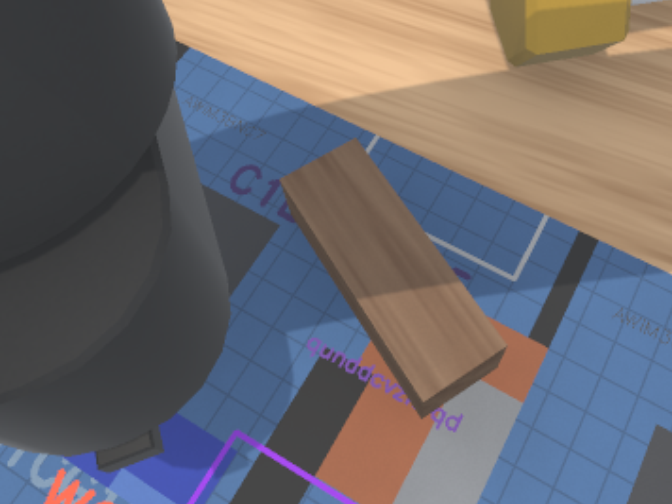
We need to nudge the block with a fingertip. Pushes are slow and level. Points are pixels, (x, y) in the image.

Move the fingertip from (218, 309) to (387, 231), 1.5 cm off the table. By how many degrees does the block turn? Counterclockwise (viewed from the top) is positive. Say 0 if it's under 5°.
-33
